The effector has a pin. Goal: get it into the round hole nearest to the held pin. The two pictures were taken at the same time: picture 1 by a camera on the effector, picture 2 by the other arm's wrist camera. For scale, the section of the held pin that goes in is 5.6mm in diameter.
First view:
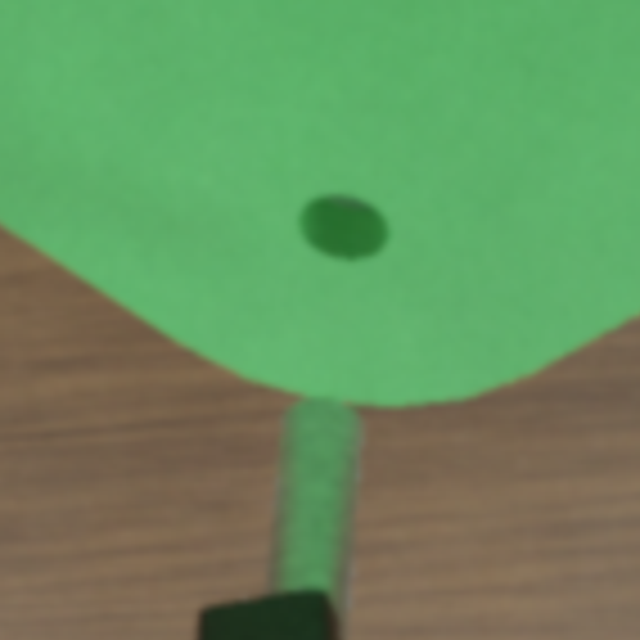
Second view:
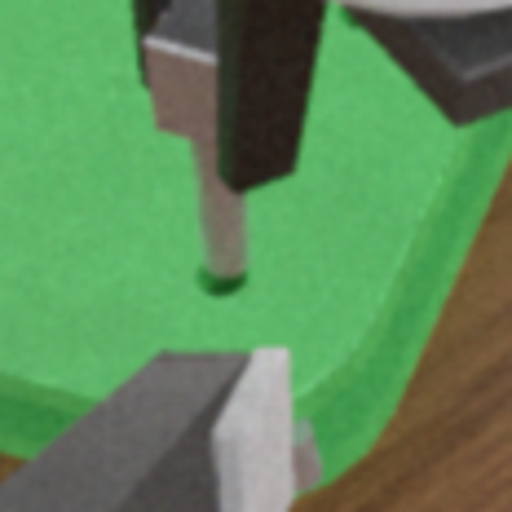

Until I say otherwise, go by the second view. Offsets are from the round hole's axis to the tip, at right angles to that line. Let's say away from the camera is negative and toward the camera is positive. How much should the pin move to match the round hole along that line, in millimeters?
-7.1 mm
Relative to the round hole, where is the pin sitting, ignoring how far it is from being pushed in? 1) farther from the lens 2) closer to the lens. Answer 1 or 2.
2
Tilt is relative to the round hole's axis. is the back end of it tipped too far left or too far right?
right
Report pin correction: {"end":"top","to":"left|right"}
{"end":"top","to":"left"}
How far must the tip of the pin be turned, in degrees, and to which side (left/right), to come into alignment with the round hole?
6.5 degrees, right
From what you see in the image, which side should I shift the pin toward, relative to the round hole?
The left
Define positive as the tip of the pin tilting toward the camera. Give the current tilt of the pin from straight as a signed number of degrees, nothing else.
2.0
